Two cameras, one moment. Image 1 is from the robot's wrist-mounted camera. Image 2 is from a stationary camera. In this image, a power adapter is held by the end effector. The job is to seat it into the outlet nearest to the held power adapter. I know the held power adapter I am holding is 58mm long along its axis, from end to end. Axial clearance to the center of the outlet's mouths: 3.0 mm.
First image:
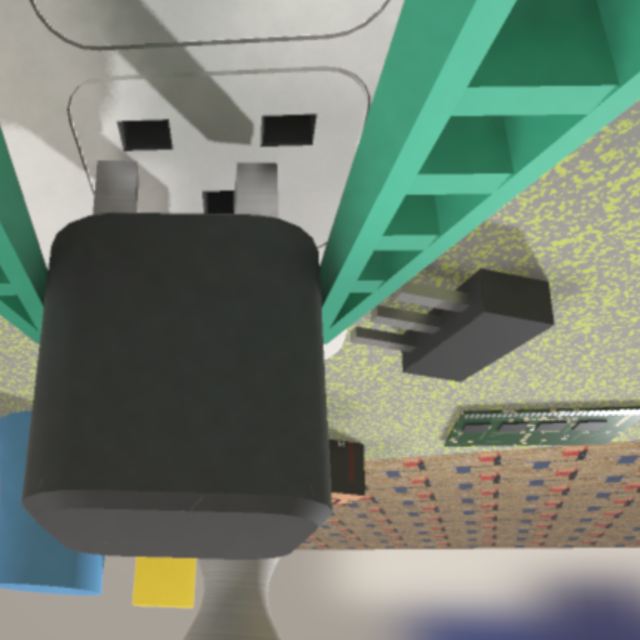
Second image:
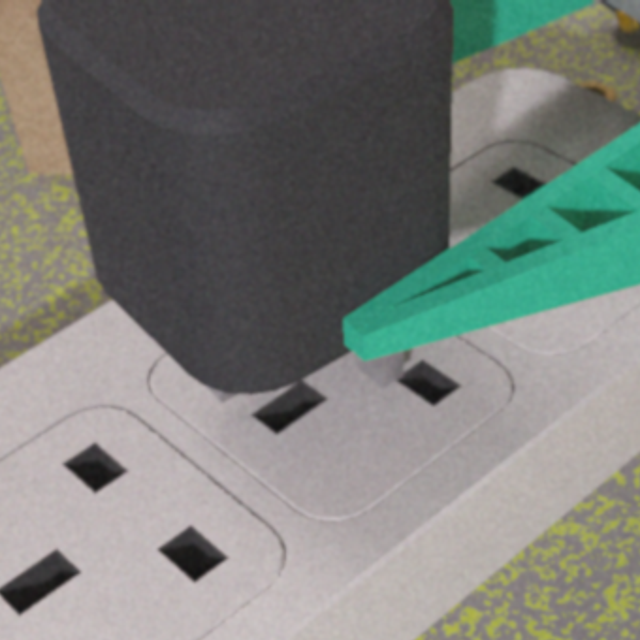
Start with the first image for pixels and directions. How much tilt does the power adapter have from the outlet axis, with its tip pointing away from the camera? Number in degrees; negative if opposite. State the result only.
1

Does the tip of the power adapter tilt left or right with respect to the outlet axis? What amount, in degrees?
Left, 2°

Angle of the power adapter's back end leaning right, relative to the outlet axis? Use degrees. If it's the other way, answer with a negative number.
2

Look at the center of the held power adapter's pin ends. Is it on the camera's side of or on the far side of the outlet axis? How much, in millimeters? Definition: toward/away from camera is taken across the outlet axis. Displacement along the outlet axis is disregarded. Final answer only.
Far side, 4.5 mm

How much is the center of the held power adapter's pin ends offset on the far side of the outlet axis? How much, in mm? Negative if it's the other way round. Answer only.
4.5

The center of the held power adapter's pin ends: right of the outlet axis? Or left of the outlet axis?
Left

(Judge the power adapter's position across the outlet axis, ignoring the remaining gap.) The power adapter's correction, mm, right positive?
5.0 mm

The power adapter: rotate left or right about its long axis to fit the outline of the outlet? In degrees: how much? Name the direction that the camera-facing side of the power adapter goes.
Left, 5°
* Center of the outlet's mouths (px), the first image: [217, 179]
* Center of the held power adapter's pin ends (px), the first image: [186, 211]
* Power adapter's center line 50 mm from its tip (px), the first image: [178, 484]
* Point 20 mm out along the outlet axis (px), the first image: [212, 281]
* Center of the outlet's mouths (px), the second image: [328, 379]
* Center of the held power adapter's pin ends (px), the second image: [280, 361]
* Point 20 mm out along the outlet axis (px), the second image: [315, 274]
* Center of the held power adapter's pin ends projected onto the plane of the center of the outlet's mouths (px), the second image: [283, 376]
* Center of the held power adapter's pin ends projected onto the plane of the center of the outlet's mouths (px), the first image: [187, 196]
